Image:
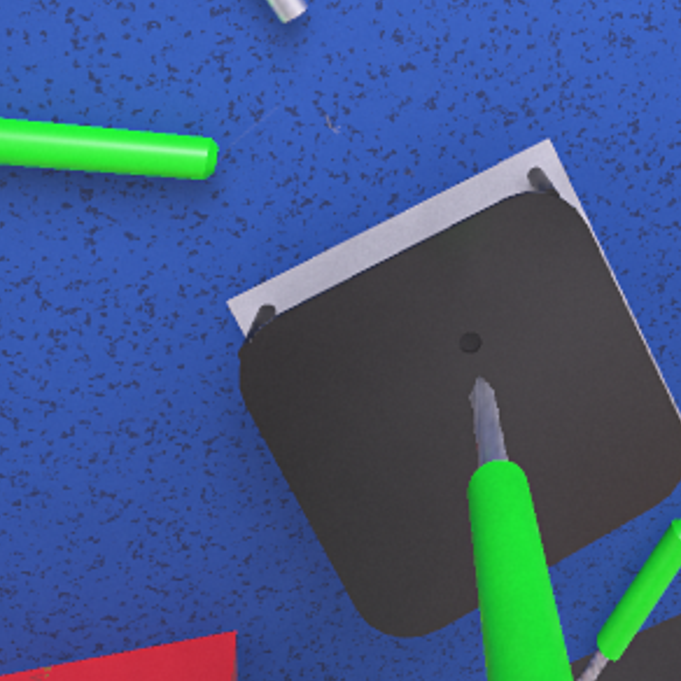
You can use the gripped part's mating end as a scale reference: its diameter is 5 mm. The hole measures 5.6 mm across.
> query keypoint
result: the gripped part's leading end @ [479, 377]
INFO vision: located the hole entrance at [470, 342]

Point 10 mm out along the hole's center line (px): [473, 363]
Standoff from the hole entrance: 23.0 mm
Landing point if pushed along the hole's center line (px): [471, 328]
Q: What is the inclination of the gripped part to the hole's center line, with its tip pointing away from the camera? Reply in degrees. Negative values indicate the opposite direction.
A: 1
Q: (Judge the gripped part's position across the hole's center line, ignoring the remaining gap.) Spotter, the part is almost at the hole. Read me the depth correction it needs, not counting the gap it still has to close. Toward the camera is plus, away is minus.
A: -3.4 mm
